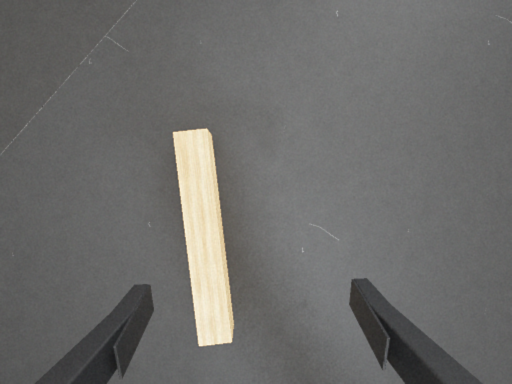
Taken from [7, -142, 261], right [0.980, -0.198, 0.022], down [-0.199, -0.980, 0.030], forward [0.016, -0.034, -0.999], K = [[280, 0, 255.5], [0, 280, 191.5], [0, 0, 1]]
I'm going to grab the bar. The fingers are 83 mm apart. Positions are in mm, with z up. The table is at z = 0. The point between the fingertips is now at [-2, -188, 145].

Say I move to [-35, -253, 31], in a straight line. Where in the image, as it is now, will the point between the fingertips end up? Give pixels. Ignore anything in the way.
[227, 323]

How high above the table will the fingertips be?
31 mm

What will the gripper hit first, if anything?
Nothing

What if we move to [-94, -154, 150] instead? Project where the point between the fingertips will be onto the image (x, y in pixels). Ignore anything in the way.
[3, 262]

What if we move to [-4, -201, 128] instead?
[252, 307]

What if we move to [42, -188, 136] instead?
[346, 267]

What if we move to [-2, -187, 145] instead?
[251, 290]
